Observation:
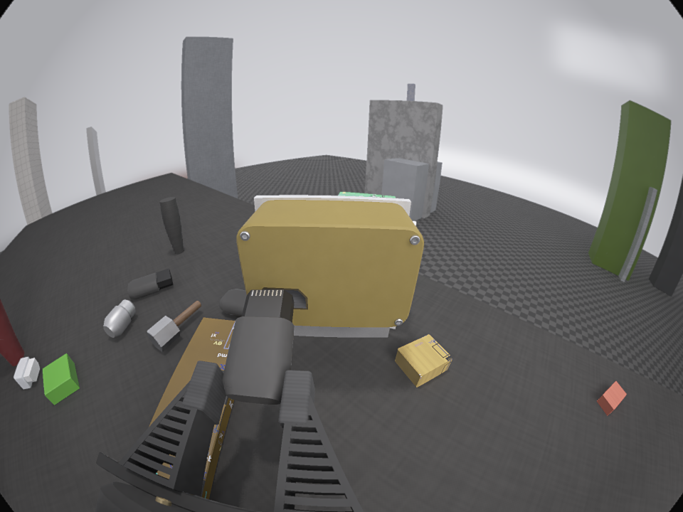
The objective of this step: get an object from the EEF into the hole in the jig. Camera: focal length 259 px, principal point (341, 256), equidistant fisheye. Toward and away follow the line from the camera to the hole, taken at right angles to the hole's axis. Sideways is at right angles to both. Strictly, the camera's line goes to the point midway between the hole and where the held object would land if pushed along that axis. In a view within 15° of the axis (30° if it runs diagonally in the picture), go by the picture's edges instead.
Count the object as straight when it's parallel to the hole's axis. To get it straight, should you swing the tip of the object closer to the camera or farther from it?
farther
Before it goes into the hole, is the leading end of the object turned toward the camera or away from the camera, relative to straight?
toward
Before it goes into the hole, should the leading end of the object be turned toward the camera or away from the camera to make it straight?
away
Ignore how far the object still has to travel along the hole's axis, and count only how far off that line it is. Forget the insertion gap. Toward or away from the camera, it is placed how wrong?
Too much toward the camera
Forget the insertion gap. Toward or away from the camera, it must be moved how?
Away from the camera
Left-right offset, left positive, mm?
6.3 mm
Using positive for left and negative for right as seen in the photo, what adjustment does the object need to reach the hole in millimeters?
-6.3 mm
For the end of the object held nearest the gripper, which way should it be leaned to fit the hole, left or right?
left
